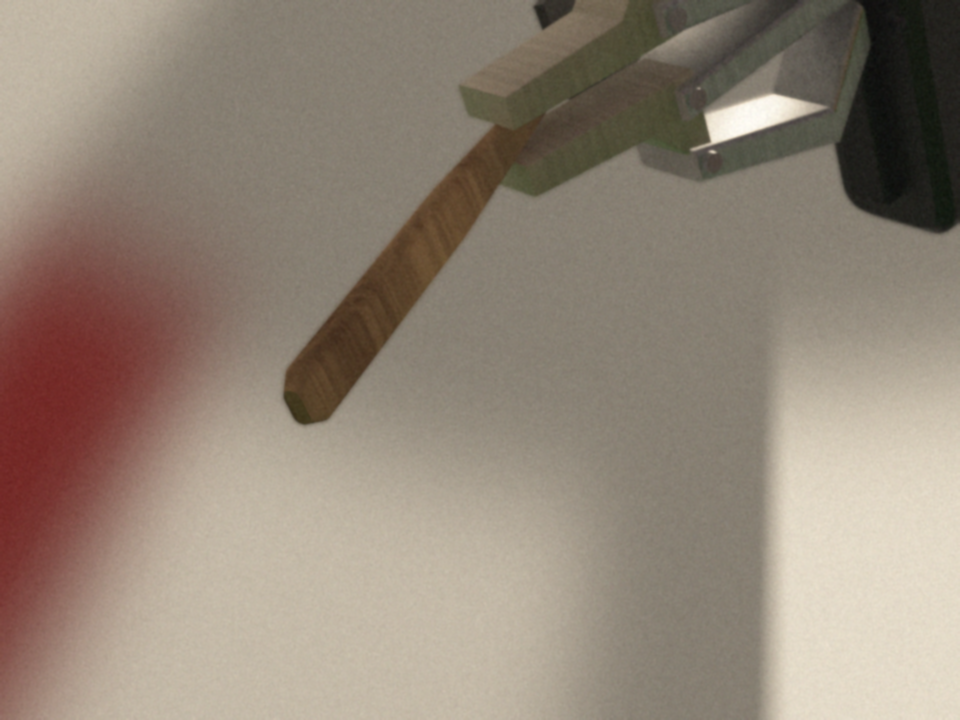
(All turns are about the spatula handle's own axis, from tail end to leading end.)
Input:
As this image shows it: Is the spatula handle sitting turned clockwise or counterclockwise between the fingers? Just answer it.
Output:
counterclockwise
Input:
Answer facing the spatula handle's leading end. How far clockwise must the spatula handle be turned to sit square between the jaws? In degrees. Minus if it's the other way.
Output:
5
